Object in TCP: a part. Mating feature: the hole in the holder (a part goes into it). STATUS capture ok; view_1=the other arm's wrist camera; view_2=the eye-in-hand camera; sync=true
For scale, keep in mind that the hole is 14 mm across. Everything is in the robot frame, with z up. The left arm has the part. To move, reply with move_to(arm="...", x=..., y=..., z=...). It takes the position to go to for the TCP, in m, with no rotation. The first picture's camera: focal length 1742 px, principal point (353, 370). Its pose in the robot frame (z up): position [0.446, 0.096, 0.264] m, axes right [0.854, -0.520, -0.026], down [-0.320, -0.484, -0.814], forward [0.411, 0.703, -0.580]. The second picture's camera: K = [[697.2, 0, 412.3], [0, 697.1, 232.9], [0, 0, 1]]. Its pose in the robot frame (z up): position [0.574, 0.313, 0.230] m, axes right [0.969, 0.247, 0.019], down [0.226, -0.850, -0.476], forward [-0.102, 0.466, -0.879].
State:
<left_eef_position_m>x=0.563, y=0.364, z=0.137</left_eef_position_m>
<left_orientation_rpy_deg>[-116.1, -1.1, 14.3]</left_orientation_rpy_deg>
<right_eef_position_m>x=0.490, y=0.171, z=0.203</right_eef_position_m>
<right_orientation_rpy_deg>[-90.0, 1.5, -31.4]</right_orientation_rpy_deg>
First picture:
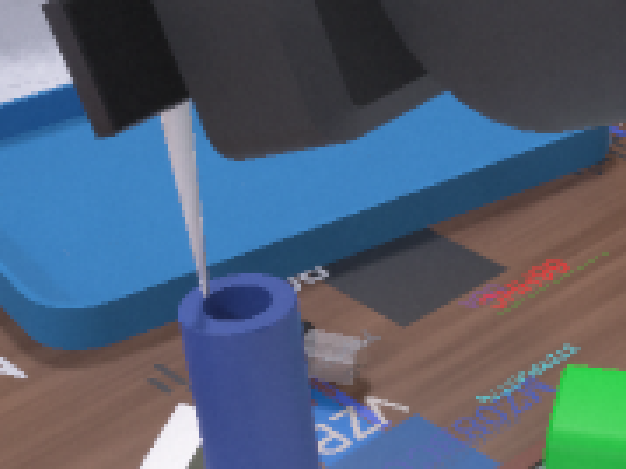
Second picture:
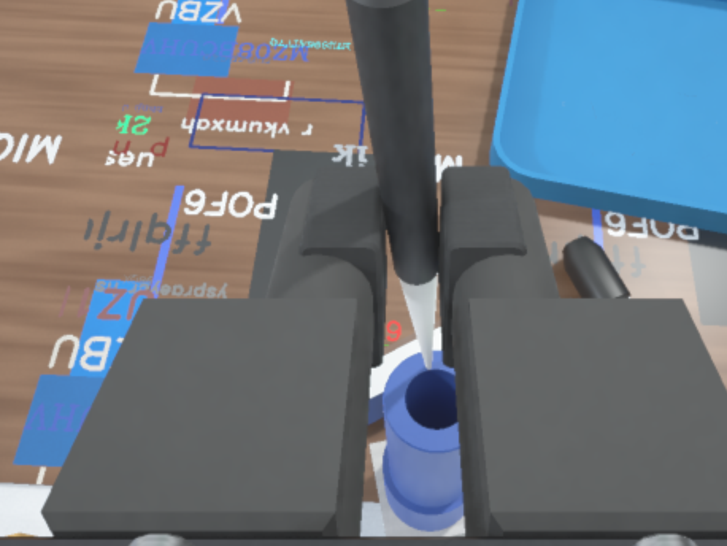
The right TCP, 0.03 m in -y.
move_to(arm="right", x=0.490, y=0.141, z=0.203)

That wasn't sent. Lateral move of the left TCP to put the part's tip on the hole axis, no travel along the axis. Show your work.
Now at x=0.563, y=0.364, z=0.137
Move by x=0.003, y=-0.007, z=0.001
x: 0.563 + 0.003 = 0.566
y: 0.364 - 0.007 = 0.357
z: 0.137 + 0.001 = 0.138
Answer: move_to(arm="left", x=0.566, y=0.357, z=0.138)
